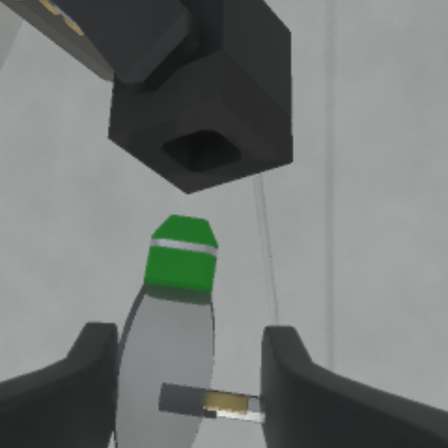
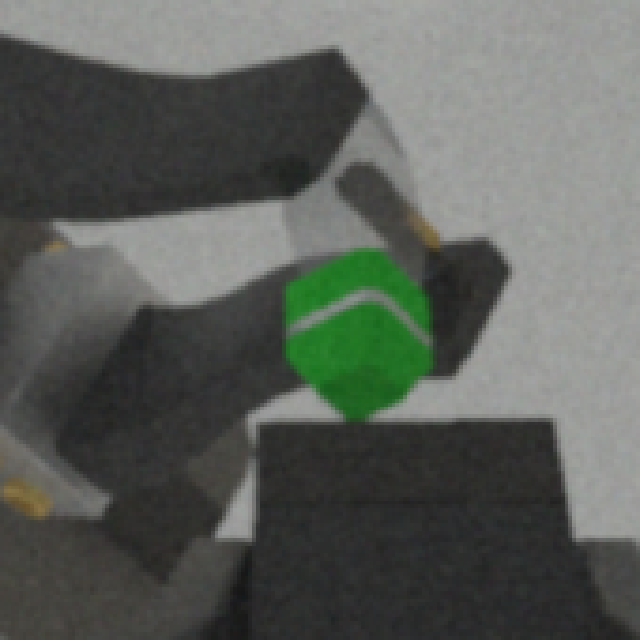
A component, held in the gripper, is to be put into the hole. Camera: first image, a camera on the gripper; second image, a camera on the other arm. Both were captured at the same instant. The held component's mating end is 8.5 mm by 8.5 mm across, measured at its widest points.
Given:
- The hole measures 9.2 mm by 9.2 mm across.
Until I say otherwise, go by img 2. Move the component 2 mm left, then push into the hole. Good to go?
No. That move goes the wrong way. Swing the component's rear end 8° away from the camera, pivoting on its tip. Twist it 36° counterclockwise, as seen from its rear end. Move the component 2 mm right. Then slide it straight in.
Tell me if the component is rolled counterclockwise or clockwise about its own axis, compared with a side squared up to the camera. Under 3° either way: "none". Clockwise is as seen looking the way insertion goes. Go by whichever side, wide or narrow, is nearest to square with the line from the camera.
Clockwise
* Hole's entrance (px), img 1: (202, 152)
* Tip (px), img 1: (188, 224)
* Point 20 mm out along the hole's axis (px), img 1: (196, 286)
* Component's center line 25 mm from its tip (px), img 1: (157, 415)
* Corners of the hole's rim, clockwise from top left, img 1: (155, 146), (211, 127), (247, 158), (193, 175)
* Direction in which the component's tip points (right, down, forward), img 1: [0.14, -0.92, 0.36]
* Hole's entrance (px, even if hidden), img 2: (401, 517)
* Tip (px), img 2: (360, 393)
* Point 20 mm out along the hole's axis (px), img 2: (388, 322)
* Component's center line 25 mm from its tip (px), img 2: (351, 156)
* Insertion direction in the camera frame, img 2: [0.05, 0.67, -0.74]
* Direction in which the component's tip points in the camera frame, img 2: [0.05, 0.76, -0.65]
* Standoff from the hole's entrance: 12 mm
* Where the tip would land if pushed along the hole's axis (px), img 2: (366, 517)
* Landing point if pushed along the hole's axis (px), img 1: (192, 145)
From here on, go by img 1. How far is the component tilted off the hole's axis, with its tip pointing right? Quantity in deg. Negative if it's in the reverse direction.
6
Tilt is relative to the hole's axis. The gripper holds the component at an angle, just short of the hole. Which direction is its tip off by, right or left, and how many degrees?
Right, 6 degrees
